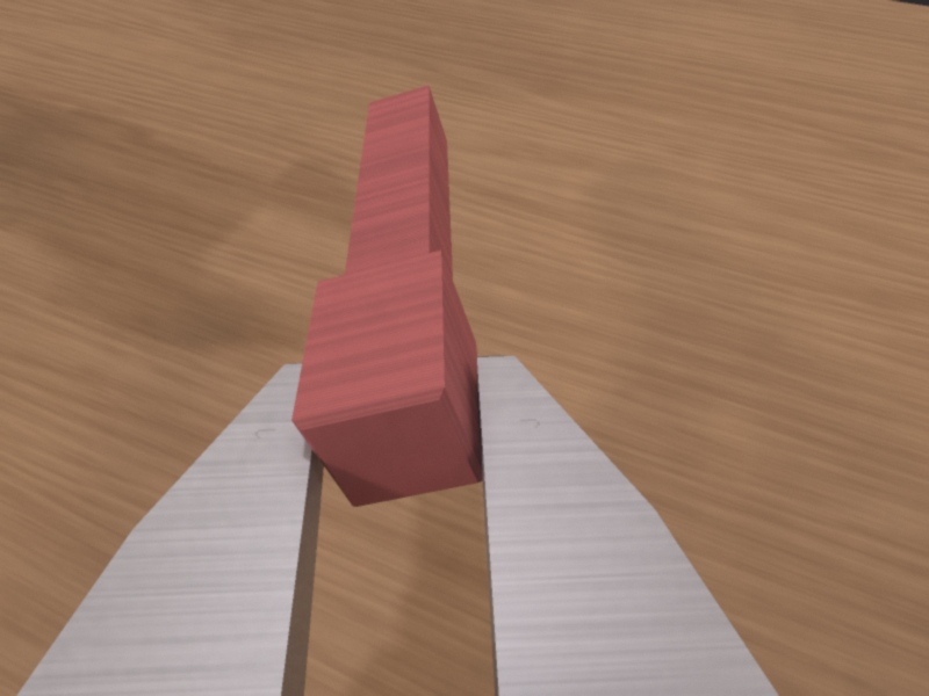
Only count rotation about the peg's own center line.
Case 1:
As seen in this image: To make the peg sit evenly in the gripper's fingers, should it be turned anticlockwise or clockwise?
clockwise
